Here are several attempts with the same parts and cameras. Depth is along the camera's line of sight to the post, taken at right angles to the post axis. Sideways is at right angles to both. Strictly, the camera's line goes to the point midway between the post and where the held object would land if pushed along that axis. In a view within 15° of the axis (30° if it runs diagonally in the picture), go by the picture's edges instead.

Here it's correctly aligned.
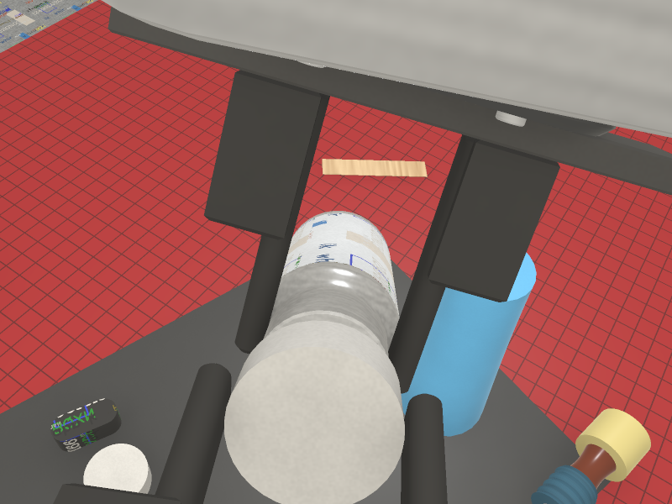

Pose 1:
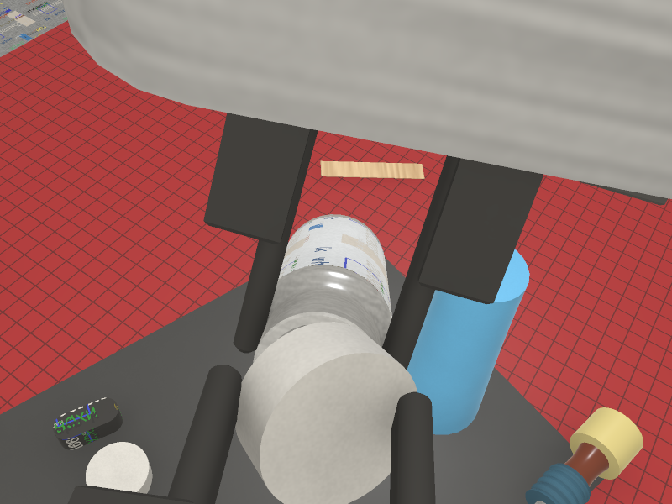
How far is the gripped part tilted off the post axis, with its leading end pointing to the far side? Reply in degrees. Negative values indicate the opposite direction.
-2
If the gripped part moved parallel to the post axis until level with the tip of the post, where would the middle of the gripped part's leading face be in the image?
(317, 362)
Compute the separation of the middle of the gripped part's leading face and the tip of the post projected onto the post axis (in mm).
15.1 mm

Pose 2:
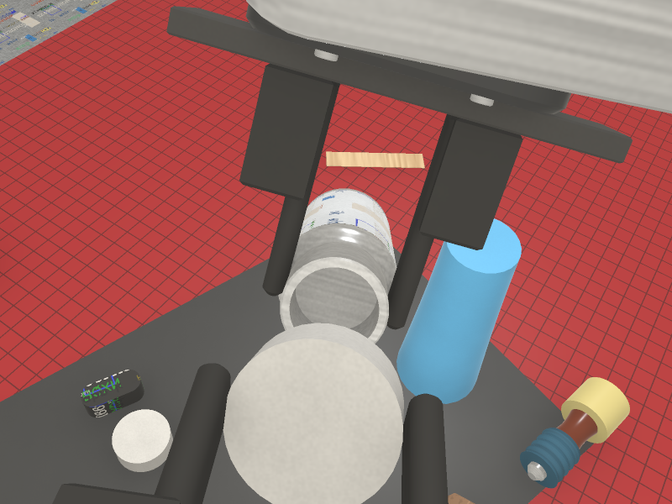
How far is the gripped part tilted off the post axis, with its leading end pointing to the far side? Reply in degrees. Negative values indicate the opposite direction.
8
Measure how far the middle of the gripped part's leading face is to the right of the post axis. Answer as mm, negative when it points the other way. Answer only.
-0.1
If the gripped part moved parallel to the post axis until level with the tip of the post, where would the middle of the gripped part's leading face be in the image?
(332, 322)
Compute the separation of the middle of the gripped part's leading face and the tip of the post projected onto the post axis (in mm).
42.2 mm

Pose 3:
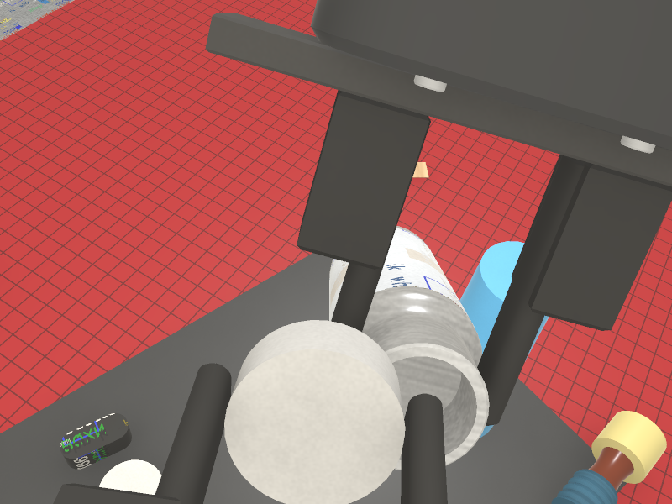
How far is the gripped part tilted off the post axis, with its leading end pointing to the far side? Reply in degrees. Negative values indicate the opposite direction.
-2
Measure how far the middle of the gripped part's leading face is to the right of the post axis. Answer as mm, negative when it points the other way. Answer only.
-17.9
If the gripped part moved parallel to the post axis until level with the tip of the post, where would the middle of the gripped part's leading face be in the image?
(318, 391)
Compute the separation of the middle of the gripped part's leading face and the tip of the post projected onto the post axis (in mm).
1.4 mm

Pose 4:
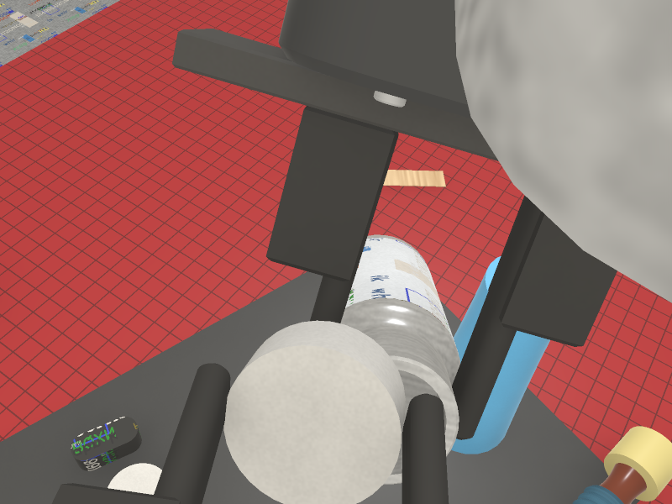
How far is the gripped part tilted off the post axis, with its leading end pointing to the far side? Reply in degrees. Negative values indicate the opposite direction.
1
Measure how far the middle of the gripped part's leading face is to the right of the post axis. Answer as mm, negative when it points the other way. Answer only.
-11.8
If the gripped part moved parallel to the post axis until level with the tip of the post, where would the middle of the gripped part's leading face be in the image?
(324, 393)
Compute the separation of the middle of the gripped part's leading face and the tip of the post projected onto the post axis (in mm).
1.9 mm

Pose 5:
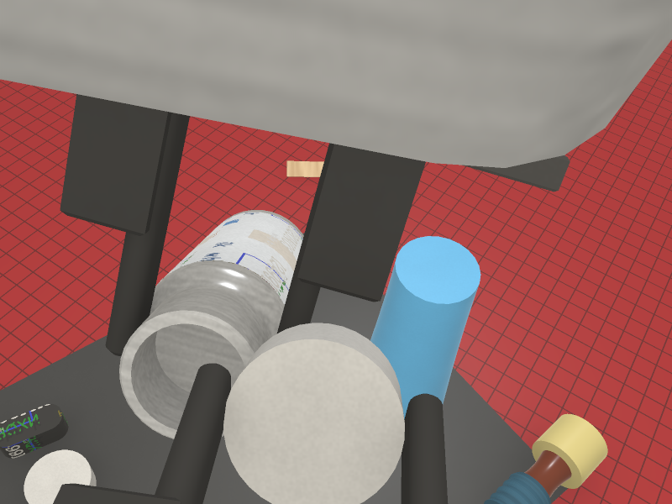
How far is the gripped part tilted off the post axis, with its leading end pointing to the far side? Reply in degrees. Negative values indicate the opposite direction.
7
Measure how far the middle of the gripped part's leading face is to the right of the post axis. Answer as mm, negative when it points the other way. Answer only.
23.9
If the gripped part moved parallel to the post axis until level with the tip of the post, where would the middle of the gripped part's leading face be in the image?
(320, 396)
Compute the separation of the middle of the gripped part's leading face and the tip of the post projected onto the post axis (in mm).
2.6 mm

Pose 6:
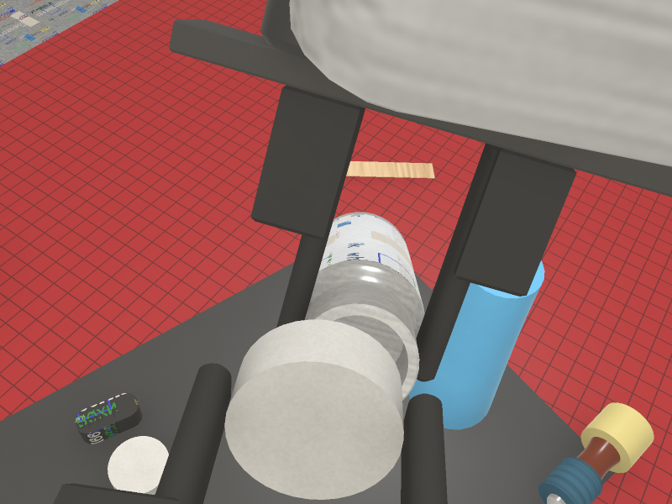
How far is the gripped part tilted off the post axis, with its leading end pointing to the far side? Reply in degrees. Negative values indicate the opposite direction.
-13
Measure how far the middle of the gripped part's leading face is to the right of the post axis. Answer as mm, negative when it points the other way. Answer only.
-6.9
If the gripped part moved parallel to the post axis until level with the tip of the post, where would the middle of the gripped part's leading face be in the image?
(325, 344)
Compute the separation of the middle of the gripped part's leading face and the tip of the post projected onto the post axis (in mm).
20.6 mm

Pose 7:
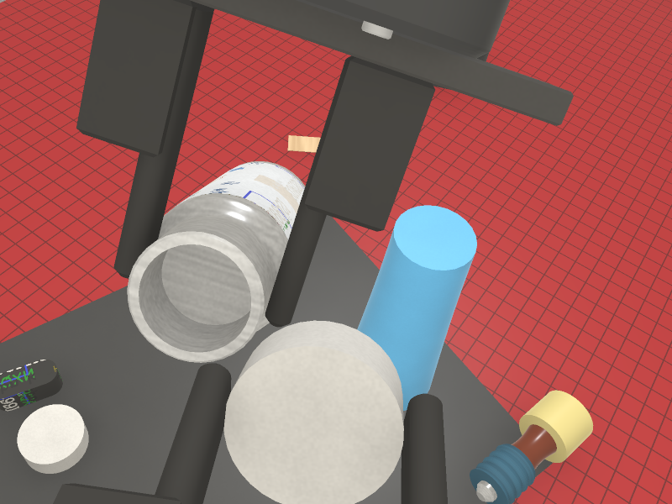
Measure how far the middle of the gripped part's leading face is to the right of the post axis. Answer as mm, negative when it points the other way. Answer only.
28.5
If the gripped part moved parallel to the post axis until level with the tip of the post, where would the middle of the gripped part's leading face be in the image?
(323, 375)
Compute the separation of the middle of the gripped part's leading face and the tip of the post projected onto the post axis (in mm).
9.4 mm
